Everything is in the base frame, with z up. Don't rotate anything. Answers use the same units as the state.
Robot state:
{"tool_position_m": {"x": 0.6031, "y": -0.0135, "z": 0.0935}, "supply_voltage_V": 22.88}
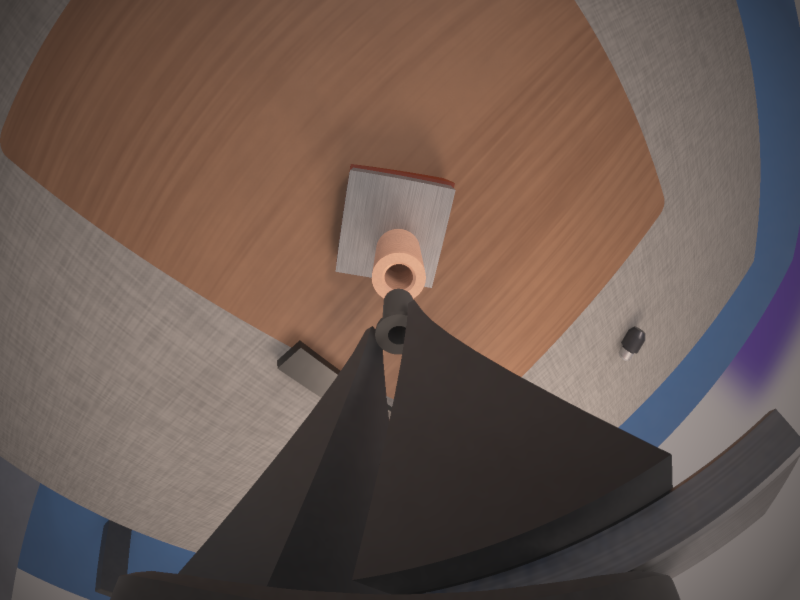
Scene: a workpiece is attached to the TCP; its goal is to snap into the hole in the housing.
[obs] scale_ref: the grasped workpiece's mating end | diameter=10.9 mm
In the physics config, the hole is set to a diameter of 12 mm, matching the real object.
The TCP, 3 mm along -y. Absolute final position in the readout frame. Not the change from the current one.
{"x": 0.6031, "y": -0.0165, "z": 0.0935}
